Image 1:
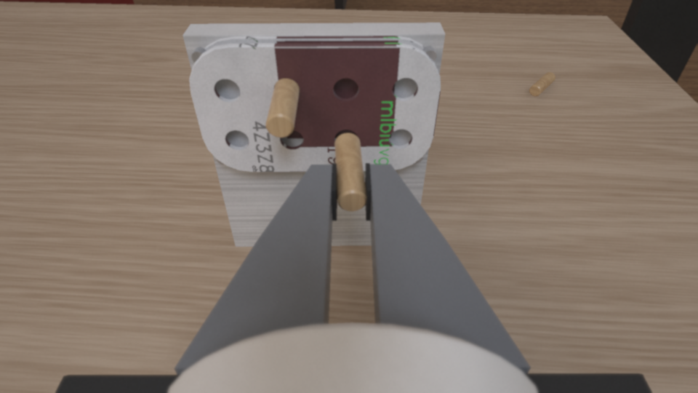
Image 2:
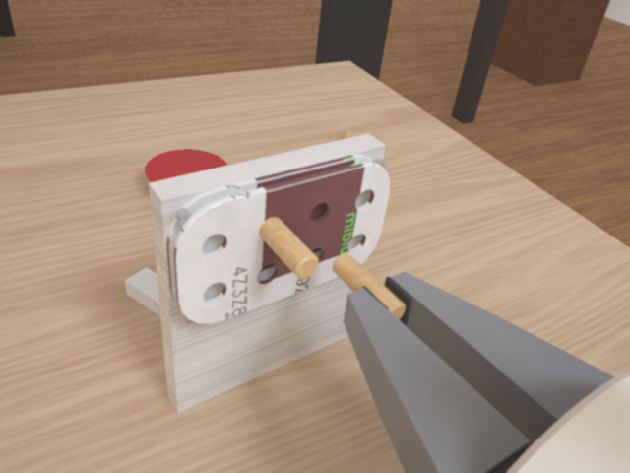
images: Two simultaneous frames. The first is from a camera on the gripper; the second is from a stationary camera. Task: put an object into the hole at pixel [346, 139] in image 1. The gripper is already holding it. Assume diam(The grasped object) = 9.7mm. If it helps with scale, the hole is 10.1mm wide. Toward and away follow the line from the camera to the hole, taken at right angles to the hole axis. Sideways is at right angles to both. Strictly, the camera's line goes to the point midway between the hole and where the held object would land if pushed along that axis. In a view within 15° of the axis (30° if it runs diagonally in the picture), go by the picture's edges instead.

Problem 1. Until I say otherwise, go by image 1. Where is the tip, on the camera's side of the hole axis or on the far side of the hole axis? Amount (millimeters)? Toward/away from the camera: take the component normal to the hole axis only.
Camera's side, 9.8 mm
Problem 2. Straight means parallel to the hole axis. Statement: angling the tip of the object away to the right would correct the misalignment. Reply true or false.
true
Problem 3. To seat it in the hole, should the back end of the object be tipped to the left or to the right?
left
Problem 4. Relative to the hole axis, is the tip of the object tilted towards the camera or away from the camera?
Towards
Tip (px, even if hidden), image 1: (347, 142)
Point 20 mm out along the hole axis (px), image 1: (346, 168)
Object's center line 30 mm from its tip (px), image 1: (351, 196)
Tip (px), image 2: (340, 262)
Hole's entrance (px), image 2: (314, 257)
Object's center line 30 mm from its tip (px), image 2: (390, 309)
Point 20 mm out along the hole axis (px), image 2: (342, 285)
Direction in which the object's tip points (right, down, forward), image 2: [-0.59, -0.56, 0.58]
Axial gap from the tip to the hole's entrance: 16.6 mm
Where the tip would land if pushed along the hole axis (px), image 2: (317, 239)
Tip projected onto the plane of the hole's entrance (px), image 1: (346, 119)
